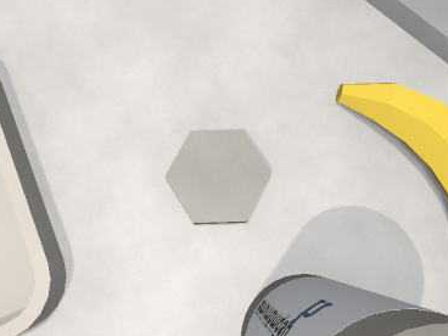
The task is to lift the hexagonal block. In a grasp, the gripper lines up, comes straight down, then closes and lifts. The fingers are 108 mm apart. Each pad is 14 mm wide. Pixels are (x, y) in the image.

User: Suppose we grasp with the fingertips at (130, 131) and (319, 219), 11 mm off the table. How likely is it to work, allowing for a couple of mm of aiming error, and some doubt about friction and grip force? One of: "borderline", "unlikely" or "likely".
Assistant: likely
